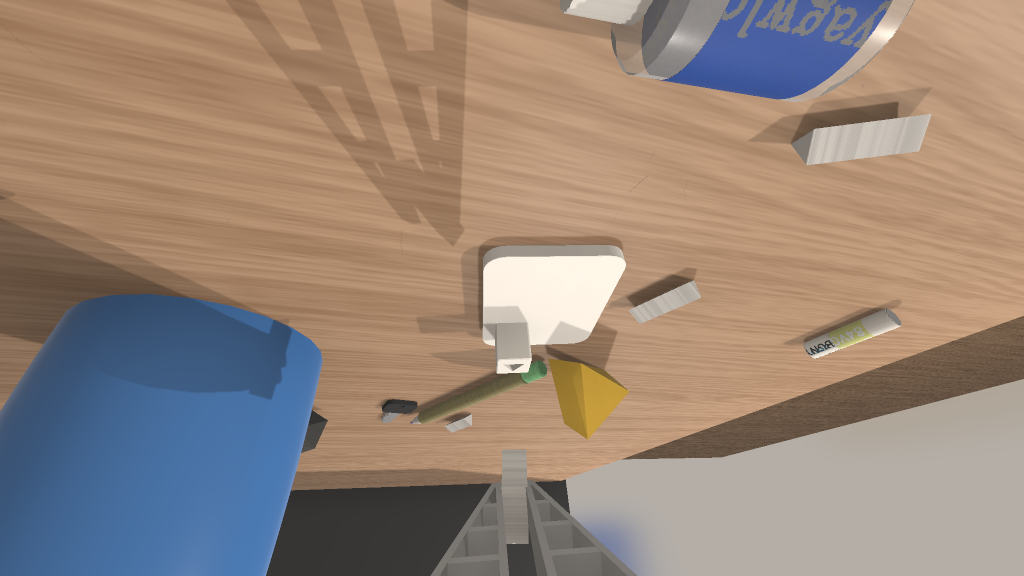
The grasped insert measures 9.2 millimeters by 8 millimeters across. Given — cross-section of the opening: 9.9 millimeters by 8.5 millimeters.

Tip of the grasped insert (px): (514,450)
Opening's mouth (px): (513,366)
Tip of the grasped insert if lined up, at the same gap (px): (519,454)
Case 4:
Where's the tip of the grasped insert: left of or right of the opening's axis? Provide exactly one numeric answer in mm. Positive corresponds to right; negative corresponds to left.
-2
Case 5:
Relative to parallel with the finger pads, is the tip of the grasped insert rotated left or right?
Right
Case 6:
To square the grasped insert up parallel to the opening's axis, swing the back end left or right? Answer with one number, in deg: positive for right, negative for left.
3.6
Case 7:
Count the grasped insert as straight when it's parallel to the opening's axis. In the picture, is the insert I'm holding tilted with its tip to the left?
No
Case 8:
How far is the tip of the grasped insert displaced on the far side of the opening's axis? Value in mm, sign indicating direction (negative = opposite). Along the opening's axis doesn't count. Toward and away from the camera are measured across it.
-9
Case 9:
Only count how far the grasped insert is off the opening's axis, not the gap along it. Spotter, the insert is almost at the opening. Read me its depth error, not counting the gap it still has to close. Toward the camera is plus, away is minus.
+9 mm
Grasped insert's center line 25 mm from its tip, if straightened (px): (519,528)
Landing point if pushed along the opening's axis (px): (508,359)
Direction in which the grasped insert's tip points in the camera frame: [0.00, -0.82, 0.57]
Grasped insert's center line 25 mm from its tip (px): (514,528)
